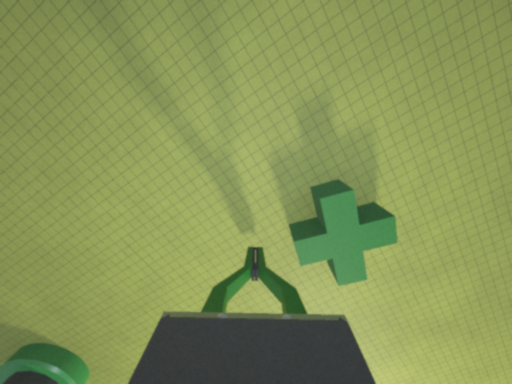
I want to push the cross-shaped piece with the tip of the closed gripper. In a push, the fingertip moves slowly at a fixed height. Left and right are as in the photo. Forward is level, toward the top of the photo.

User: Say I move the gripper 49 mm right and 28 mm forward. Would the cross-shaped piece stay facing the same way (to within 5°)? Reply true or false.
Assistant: false

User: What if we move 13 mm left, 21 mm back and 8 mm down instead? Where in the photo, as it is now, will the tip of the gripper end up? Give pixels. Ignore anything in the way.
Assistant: [242, 264]

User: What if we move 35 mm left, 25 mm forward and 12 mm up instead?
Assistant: [211, 234]
